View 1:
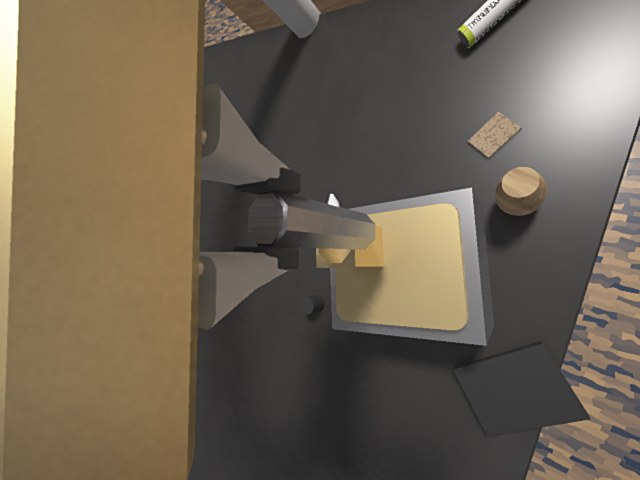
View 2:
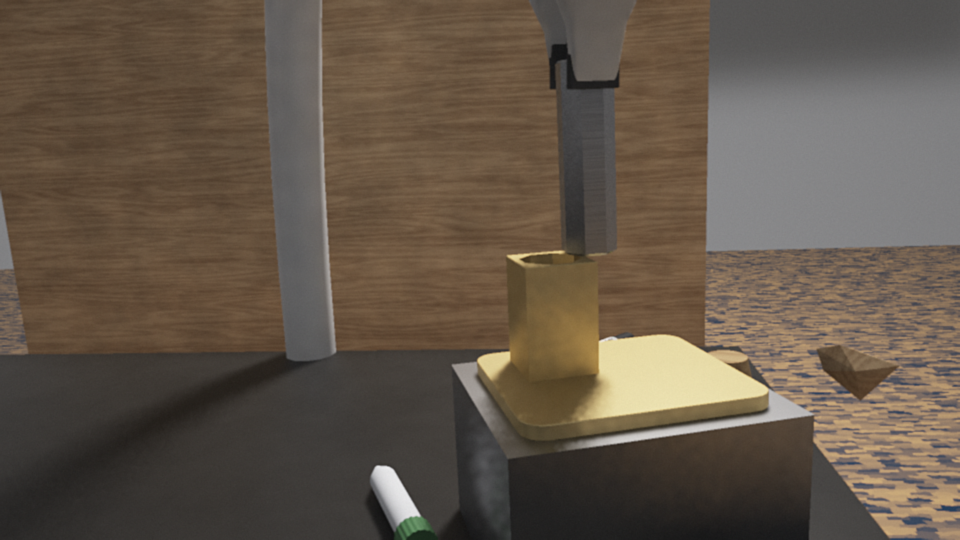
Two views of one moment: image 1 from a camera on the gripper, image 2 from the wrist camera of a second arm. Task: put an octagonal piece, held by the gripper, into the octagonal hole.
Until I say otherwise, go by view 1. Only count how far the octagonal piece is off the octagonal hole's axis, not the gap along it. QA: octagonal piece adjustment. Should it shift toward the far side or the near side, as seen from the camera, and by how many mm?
Far side, 19.2 mm

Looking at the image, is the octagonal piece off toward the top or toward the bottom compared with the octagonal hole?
It's off toward the top of the image.

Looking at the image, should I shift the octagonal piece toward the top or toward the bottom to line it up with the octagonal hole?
Shift it toward the bottom of the image.

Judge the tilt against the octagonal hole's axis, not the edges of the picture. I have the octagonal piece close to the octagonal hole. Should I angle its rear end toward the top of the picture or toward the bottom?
Top
